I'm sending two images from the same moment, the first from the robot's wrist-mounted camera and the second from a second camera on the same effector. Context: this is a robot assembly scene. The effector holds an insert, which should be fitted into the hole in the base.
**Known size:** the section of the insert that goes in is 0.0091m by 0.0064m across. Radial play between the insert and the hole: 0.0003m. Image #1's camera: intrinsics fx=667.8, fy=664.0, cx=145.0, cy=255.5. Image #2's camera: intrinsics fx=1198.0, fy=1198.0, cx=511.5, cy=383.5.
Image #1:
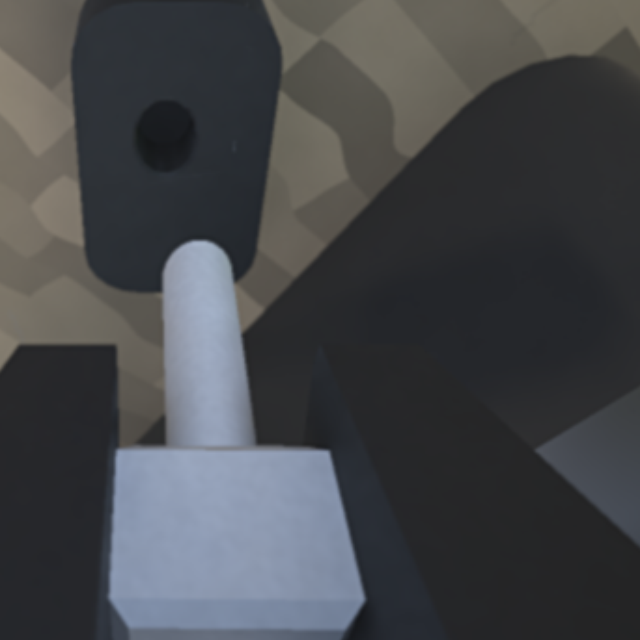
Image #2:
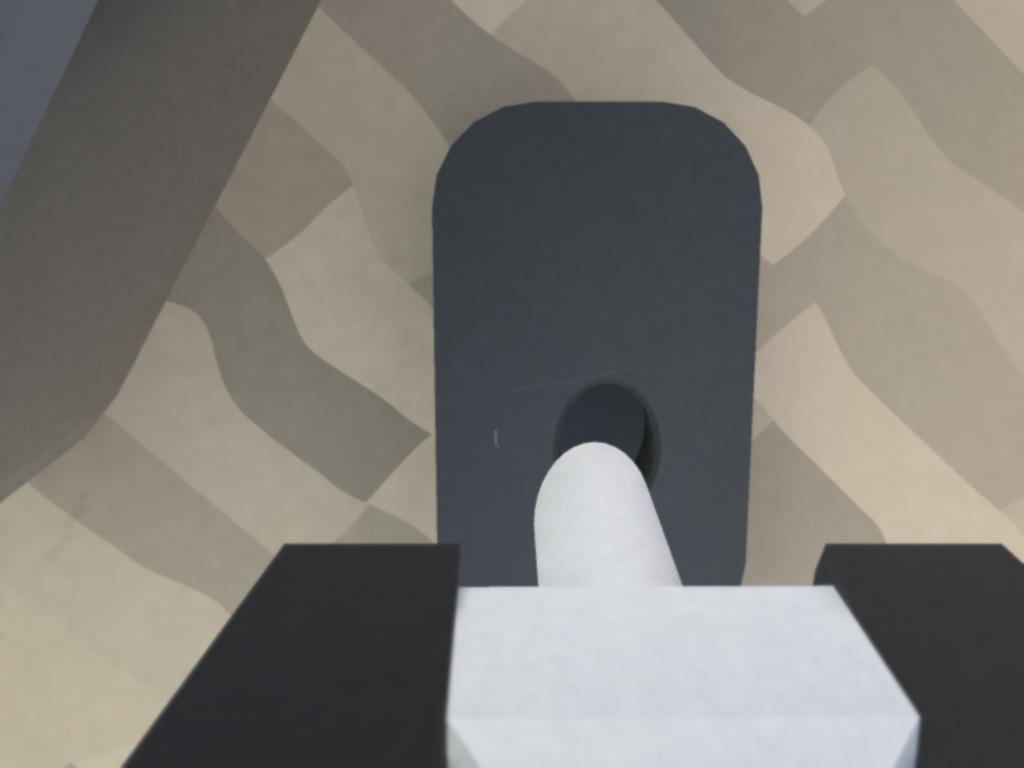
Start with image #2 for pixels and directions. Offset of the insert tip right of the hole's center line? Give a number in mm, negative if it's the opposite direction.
-1.9
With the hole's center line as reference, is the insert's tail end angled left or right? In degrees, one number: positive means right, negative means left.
0
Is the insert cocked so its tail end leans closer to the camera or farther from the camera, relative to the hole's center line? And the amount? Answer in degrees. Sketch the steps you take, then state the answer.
Tip at [592, 519]
20 mm back along its center line: [630, 702]
If it were straight, that would be at [626, 694]
The difference has a component of 8.7 px farther from the camera
At about 23.87 px/mm, that's 8.7 / 23.87 = 0.4 mm
Its tail end leans asin(0.4 / 20) = 1° that way, so its tip points closer to the camera
So: farther, 1°
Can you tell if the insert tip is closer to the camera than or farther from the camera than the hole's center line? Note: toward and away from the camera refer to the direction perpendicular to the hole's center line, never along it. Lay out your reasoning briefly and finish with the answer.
Image #2: tip at [592, 519], hole at [607, 450]
Image #1: tip at [196, 274], hole at [165, 139]
Let g be the gap along the axis, d the offset away from image #2's camera, and s the offset to the right in image #2
s ≈ -1.9 mm
In image #2 it looks 3.4 mm out along the axis: 0.29 g + 0.96 d + 0.04 s = 3.4
In image #1 it looks 12.7 mm out along the axis: 0.5 g - 0.85 d + 0.16 s = 12.7
Solving: g = 21.3 mm, d = -2.8 mm
So: closer
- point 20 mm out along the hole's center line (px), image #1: [170, 248]
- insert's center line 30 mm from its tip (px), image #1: [223, 605]
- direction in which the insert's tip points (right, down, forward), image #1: [0.01, -0.63, 0.78]
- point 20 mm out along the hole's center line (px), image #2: [634, 549]
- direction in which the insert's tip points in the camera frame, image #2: [-0.01, -0.24, 0.97]
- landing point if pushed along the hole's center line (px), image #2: [573, 420]
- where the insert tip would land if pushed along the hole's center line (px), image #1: [186, 156]
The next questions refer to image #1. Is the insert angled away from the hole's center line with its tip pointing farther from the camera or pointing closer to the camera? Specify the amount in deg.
farther, 1°
